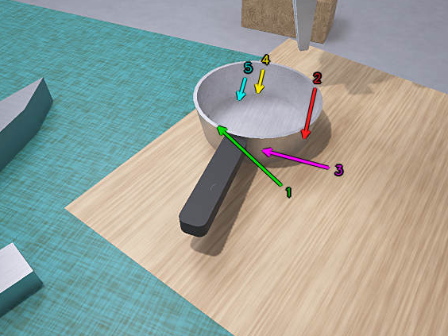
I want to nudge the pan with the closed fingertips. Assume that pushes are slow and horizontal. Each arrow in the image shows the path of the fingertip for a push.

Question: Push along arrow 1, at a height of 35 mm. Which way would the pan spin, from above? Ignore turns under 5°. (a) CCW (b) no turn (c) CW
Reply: c
